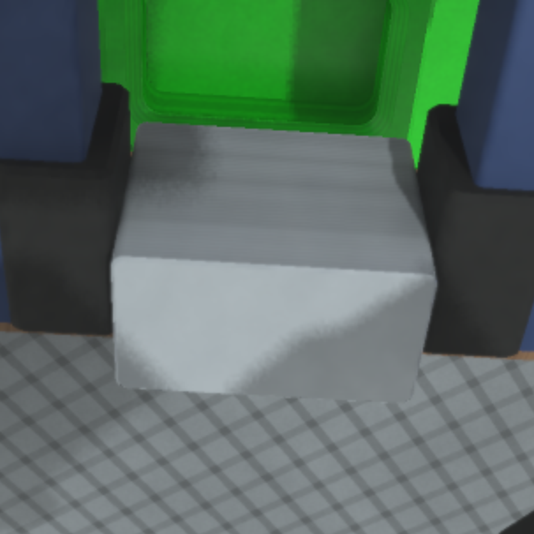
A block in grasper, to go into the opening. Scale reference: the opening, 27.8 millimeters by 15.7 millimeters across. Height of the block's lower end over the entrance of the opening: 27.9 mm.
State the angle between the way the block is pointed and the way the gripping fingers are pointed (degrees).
90 deg
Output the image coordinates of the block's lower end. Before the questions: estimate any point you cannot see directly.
(270, 193)
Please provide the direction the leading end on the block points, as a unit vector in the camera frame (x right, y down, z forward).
[0.01, -0.72, 0.69]
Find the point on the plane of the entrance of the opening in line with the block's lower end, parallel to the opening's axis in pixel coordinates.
(269, 66)
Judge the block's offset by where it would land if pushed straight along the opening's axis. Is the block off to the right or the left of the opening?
It's off to the right.
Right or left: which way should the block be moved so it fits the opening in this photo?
left
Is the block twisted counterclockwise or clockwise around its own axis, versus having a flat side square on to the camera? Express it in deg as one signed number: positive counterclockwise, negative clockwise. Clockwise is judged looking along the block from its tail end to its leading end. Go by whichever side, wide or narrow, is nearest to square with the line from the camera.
-4
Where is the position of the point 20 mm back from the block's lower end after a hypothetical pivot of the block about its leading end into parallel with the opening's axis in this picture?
(270, 319)
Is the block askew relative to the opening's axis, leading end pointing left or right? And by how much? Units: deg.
0 deg
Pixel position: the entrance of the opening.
(263, 61)
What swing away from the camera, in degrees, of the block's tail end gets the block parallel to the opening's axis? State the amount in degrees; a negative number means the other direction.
0
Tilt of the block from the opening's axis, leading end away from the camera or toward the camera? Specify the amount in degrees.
0 deg
